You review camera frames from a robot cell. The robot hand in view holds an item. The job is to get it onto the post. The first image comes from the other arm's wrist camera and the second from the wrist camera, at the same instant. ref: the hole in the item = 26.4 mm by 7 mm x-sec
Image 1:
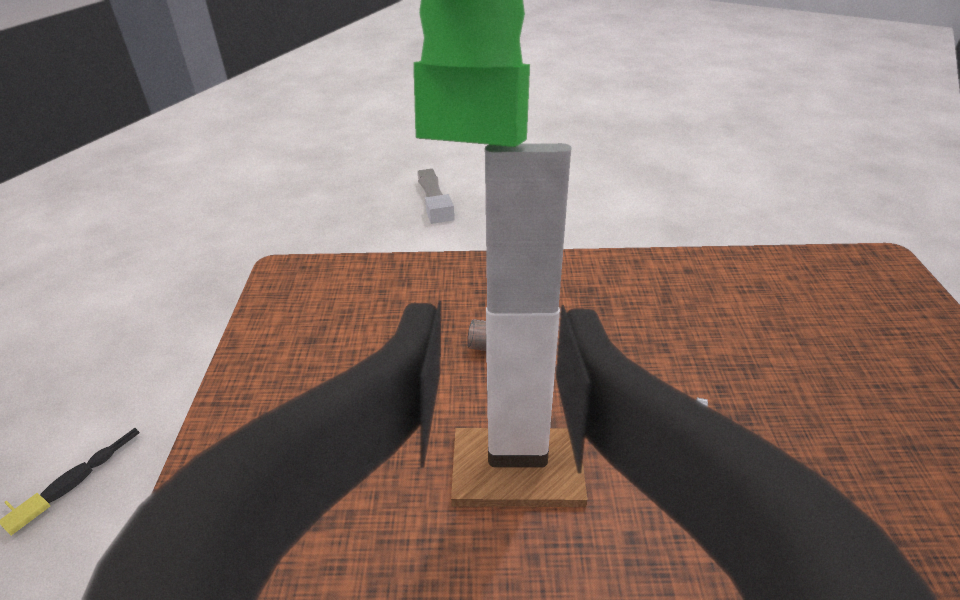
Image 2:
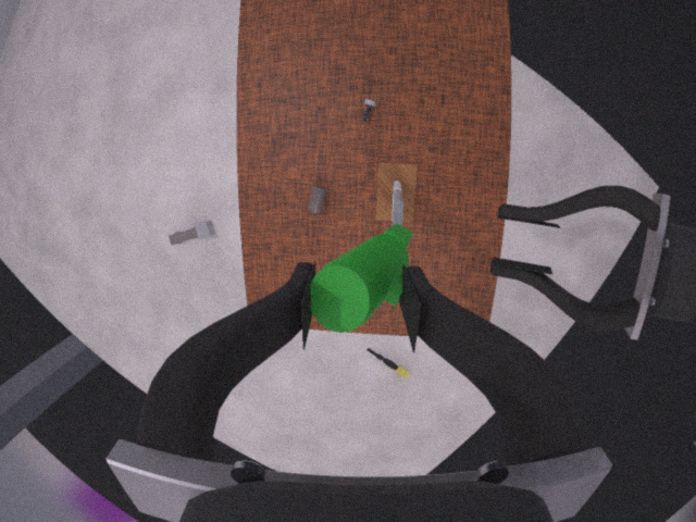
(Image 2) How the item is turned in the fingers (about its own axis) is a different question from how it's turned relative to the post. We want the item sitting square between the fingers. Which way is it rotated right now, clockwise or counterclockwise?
Right now it's rotated clockwise, by 19°.
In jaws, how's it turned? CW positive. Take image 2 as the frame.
+19°
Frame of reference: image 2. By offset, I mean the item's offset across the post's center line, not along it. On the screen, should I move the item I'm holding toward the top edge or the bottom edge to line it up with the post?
top
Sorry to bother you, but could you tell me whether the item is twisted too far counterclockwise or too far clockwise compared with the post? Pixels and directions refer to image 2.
Clockwise
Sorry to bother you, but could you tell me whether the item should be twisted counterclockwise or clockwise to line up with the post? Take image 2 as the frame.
Counterclockwise
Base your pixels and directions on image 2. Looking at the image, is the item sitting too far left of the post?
Yes
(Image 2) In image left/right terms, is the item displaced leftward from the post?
Yes
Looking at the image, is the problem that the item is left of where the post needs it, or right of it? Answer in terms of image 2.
It's left of it.
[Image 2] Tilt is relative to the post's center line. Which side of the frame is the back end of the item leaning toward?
Left
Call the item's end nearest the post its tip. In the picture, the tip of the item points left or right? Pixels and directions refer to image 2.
right
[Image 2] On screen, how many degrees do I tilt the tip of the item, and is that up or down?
2°, up
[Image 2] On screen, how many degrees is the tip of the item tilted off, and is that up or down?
2°, down
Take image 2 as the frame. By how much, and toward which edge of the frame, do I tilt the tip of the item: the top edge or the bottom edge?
2° toward the top edge
